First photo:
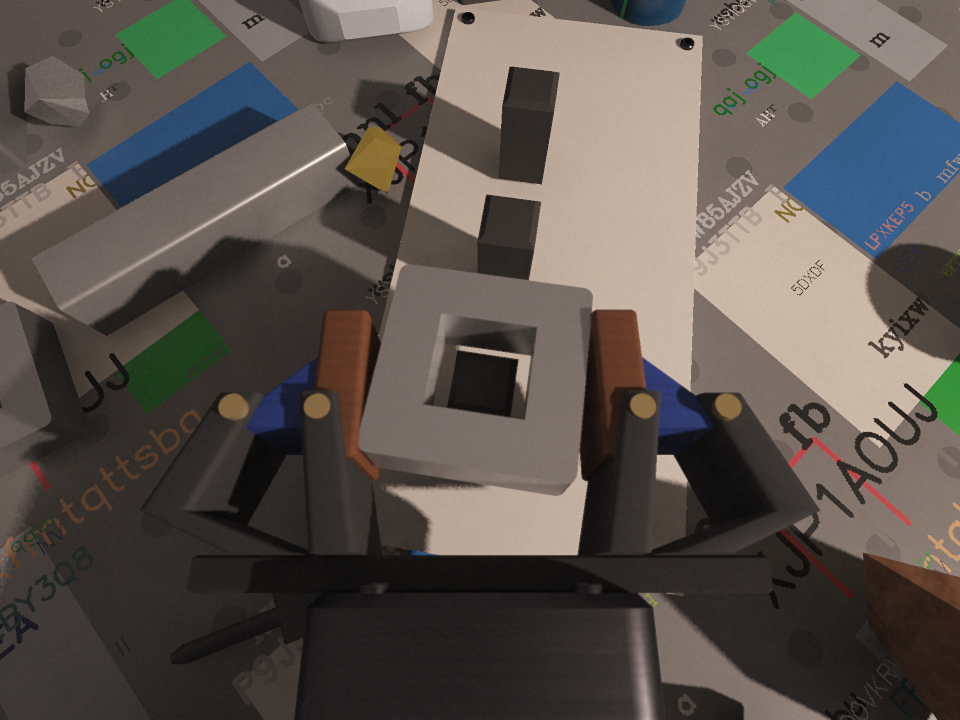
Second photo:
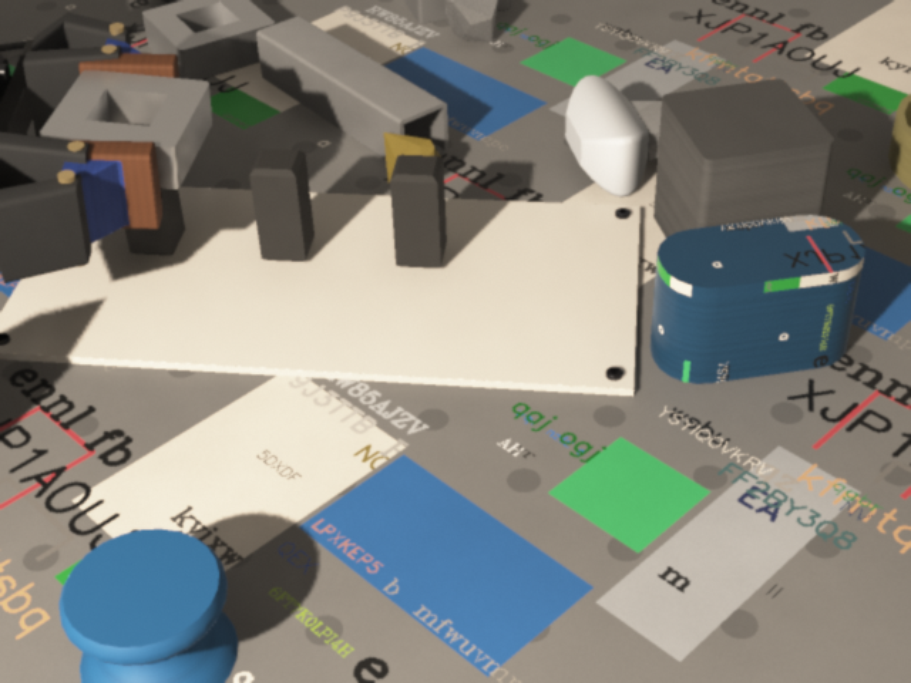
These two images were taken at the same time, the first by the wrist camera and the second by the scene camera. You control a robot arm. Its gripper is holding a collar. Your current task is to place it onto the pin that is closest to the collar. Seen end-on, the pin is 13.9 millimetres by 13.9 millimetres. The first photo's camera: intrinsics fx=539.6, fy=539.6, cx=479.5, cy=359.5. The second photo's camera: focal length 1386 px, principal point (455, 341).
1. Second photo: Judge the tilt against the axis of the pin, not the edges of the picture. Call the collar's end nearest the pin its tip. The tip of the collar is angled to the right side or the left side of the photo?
It is angled to the left side.
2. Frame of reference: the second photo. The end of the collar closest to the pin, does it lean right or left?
It leans left.
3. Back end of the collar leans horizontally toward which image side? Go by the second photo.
Right
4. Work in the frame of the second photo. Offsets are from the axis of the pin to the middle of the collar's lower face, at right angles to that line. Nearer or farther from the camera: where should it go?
nearer
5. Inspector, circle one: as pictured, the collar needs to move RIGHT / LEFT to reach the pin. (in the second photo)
Right
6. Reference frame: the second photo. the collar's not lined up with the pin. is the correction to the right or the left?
to the right
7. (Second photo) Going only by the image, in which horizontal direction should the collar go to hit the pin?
Rightward
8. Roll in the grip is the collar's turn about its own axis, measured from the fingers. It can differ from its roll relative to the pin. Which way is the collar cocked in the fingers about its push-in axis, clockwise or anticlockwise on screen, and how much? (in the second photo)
clockwise, 9°
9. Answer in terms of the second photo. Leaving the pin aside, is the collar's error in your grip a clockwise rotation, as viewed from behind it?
Yes
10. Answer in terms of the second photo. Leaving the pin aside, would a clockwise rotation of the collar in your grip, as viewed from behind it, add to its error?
Yes
